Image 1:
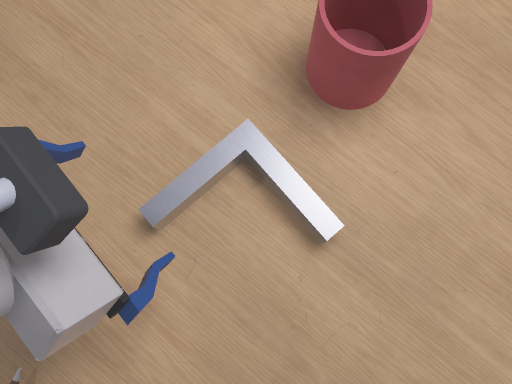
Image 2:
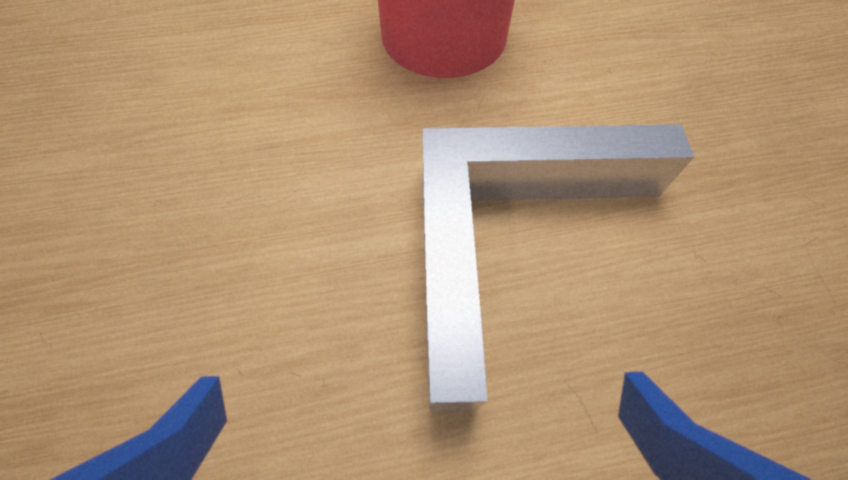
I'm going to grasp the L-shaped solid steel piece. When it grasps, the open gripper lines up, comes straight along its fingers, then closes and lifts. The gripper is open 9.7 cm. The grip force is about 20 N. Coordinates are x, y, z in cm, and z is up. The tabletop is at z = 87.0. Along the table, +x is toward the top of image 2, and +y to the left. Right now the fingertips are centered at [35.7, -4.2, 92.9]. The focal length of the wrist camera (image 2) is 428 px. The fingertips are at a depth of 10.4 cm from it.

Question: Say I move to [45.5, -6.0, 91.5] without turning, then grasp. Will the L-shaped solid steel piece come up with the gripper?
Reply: No

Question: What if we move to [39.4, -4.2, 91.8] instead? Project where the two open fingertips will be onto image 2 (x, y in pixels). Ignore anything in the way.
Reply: [265, 273] and [580, 270]

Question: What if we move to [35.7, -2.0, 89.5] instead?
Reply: [199, 412] and [508, 409]

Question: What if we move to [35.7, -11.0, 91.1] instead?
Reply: [494, 407] and [837, 403]

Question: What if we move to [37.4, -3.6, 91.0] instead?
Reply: [243, 346] and [565, 343]

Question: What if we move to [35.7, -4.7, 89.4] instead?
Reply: [287, 413] and [593, 409]

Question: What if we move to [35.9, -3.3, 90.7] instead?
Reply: [226, 399] and [559, 395]

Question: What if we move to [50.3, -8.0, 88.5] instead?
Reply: [403, 94] and [600, 92]
